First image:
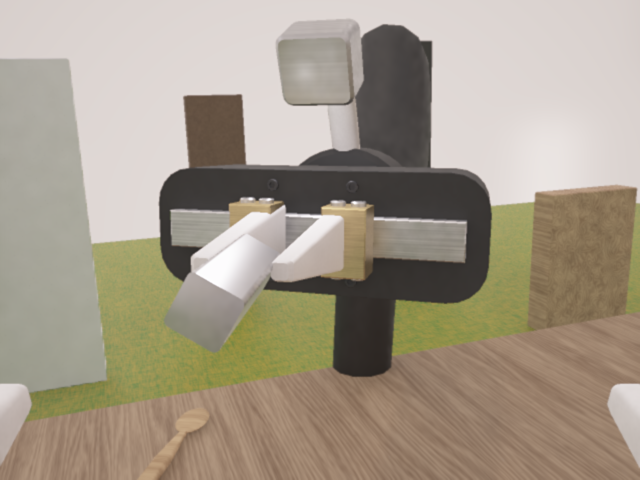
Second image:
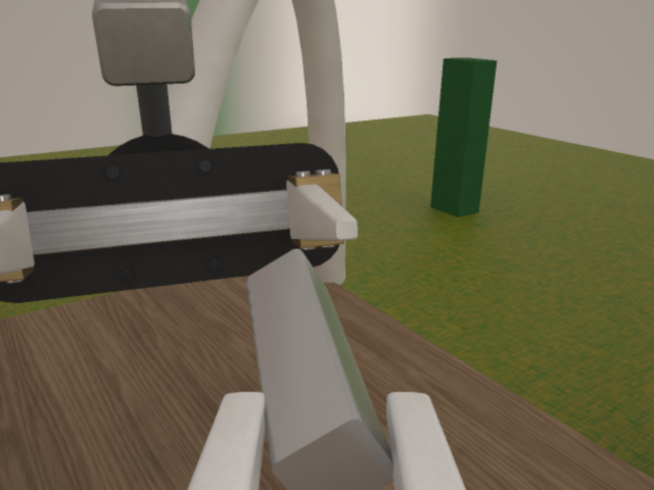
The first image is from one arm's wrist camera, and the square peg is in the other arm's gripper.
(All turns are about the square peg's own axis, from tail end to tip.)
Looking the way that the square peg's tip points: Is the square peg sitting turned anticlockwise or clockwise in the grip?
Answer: anticlockwise
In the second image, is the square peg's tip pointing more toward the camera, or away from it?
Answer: away
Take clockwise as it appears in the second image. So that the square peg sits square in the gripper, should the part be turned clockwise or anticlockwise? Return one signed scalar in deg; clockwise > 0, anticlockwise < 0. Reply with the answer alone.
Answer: 30
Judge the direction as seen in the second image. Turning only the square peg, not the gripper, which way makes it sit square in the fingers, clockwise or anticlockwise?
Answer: clockwise
